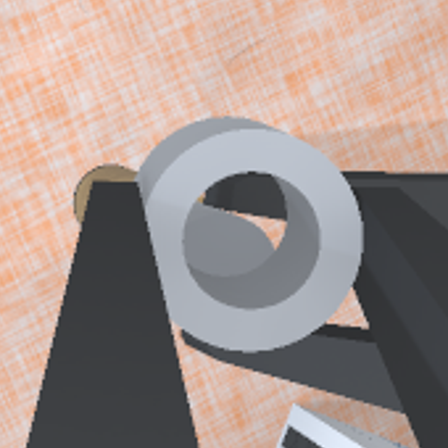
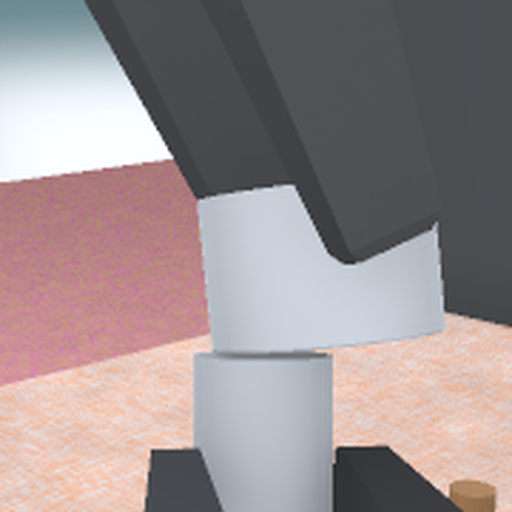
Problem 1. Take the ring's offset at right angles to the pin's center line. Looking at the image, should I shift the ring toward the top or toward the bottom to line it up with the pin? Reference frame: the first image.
Shift it toward the bottom of the image.
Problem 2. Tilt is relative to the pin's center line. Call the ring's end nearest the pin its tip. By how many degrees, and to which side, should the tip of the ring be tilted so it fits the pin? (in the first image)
2° to the left
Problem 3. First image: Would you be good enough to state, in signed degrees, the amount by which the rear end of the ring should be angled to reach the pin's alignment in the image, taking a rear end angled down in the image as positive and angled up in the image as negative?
-5°
